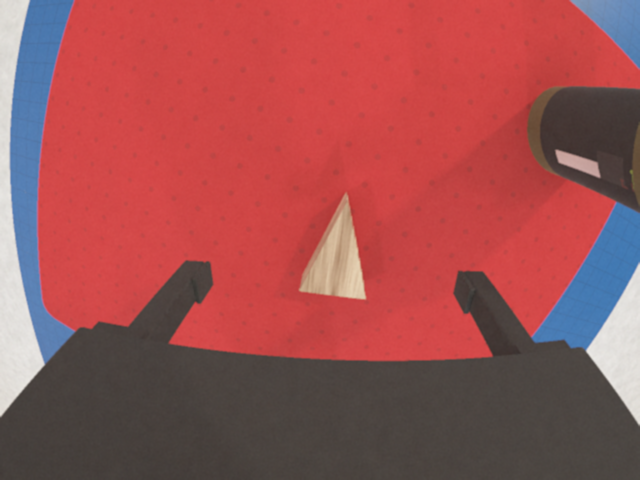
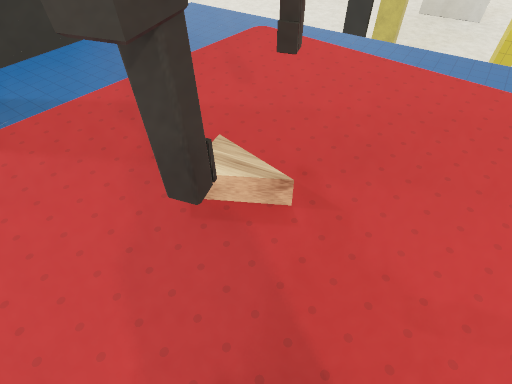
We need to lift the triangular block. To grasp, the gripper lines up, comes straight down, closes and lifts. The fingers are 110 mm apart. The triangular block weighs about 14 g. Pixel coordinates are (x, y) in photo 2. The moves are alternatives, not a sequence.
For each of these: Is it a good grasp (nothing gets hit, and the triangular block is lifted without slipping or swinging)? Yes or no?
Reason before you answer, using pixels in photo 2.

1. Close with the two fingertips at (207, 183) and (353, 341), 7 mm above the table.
Way in: a finger hits the triangular block at (201, 154).
Answer: No

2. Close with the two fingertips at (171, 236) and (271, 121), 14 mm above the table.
Way in: clear.
The fingers overlap it by 7 mm from their tips.
Width at the pads: 30 mm
Once gripped, the pads press on it about 20° from head-on.
Weight: about 14 g
Center of mass: (232, 174), 1 mm horizontally from the middle of where it's gripped
The pads can hold that.
Answer: Yes

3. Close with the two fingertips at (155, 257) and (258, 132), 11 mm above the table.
Way in: clear.
The fingers overlap it by 10 mm from their tips.
Width at the pads: 33 mm
Once gripped, the pads press on it about 20° from head-on.
Weight: about 14 g
Center of mass: (232, 174), 5 mm horizontally from the middle of where it's gripped
The pads can hold that.
Answer: Yes

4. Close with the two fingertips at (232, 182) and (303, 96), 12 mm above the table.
Way in: a finger hits the triangular block at (218, 175).
Answer: No
